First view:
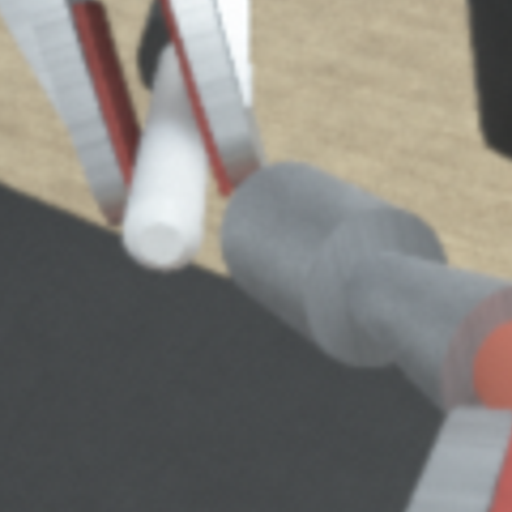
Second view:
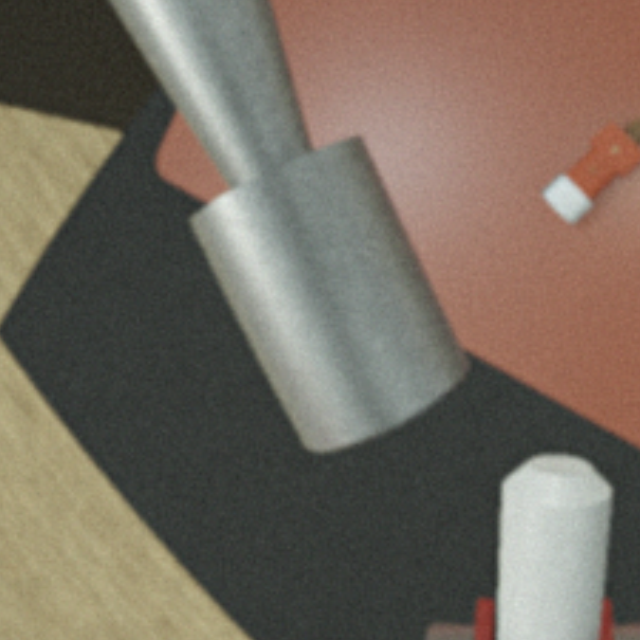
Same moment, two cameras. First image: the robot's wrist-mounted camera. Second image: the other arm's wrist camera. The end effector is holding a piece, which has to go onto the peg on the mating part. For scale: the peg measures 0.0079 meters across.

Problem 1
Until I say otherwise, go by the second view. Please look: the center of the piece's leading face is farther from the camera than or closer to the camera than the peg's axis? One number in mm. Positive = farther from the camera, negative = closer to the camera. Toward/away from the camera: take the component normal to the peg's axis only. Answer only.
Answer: 1.4
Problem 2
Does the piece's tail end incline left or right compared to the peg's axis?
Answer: Left
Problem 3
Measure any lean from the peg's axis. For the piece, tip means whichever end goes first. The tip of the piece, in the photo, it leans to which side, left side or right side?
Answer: right
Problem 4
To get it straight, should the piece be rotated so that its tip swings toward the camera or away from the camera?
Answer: Toward the camera
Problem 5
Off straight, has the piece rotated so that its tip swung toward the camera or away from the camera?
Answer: Away from the camera
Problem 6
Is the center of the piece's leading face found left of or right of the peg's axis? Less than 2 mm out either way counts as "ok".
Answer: Left
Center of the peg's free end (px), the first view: (160, 243)
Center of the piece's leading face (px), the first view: (284, 231)
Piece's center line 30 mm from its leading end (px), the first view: (459, 335)
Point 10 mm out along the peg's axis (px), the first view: (153, 300)
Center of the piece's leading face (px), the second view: (388, 405)
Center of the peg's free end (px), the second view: (558, 465)
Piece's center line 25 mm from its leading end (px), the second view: (236, 91)
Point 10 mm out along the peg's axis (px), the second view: (566, 328)
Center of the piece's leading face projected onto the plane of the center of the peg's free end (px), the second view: (388, 454)
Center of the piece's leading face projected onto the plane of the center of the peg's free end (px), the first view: (284, 212)
